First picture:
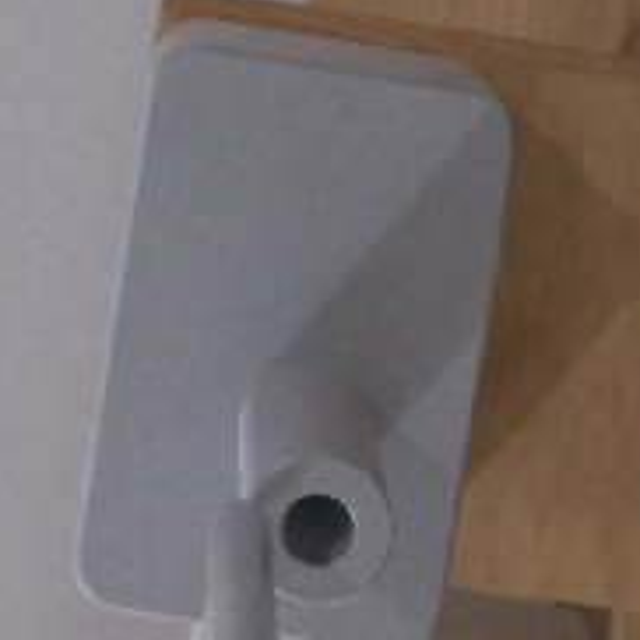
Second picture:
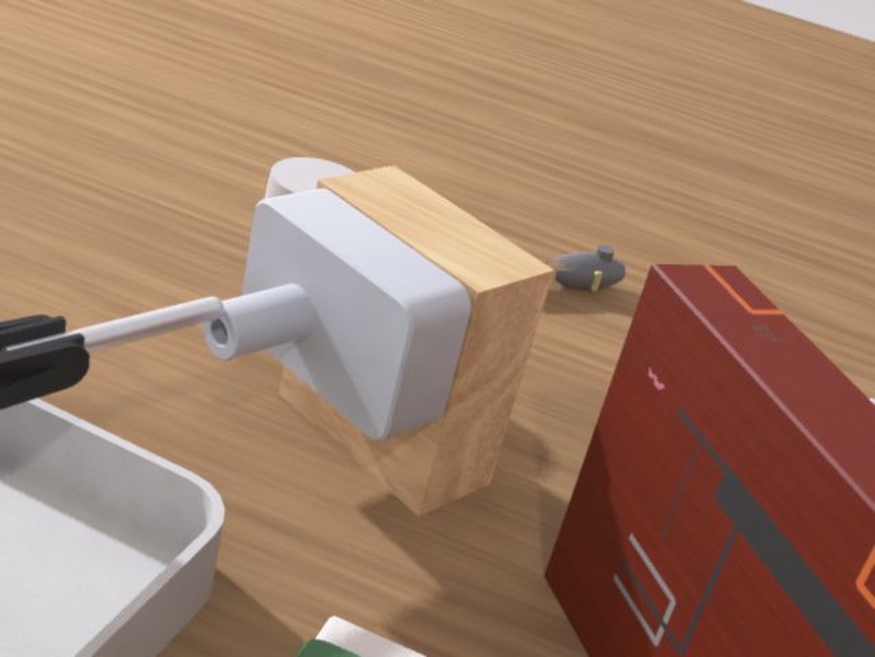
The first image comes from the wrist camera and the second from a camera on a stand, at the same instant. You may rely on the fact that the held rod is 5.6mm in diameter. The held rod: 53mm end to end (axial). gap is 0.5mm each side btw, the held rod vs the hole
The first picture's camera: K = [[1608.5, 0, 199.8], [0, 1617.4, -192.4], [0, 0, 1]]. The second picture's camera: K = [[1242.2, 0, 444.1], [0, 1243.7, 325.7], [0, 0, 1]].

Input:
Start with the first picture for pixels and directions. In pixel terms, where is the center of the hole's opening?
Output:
(318, 530)

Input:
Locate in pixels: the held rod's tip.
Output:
(239, 519)

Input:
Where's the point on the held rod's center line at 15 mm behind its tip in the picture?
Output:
(241, 604)

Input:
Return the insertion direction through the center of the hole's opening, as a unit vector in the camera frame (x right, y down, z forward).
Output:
[0.01, -0.01, 1.00]

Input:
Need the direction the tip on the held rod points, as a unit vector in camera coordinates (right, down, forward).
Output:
[0.01, -0.01, 1.00]

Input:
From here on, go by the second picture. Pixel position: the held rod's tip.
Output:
(221, 306)

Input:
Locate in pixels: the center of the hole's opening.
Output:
(218, 332)

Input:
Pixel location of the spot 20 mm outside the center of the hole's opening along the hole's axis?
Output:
(144, 352)

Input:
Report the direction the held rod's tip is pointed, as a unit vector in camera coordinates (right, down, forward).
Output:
[0.71, -0.22, 0.67]

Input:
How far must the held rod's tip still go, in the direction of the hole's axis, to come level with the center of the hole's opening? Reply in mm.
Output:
0 mm

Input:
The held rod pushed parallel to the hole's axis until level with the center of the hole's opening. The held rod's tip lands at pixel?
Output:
(222, 306)

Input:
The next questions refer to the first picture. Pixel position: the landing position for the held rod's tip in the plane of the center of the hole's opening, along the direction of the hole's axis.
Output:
(239, 518)

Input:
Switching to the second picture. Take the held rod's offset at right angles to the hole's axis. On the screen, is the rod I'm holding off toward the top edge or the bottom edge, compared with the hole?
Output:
top

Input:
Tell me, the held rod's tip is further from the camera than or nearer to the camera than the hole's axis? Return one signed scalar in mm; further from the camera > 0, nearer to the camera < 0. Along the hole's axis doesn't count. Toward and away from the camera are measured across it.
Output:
-4

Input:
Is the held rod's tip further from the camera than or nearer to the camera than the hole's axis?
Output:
Nearer

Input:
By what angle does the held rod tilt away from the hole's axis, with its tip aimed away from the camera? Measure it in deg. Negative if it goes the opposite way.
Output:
0
